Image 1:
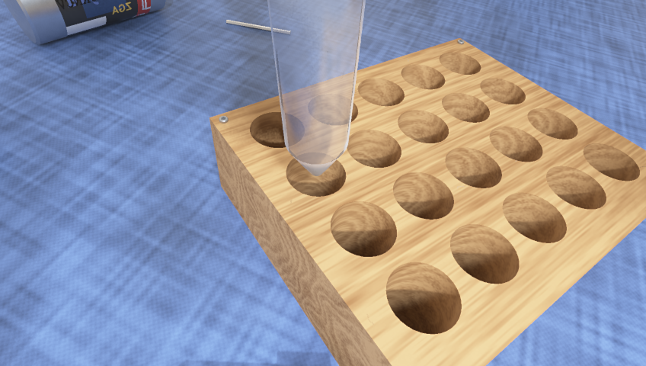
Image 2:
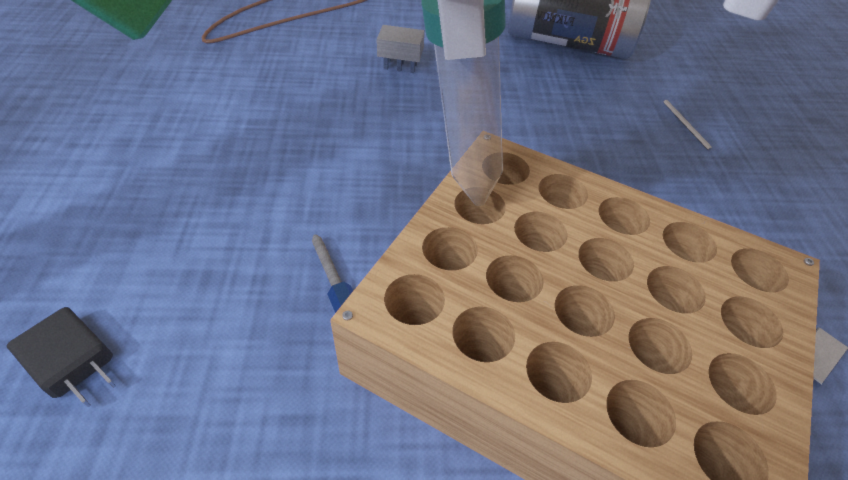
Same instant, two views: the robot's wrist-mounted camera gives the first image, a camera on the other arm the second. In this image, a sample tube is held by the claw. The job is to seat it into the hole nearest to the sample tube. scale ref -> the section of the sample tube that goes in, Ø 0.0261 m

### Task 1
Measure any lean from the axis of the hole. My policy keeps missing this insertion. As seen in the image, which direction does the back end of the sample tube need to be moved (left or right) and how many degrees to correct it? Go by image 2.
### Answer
Right, 11 degrees
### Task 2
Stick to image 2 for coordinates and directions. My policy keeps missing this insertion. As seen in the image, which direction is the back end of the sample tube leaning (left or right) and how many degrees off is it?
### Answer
Left, 11 degrees
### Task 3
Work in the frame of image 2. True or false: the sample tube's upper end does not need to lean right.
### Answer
false
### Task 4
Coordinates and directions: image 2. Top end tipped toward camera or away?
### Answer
toward
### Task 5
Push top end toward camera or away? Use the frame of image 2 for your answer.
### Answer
away
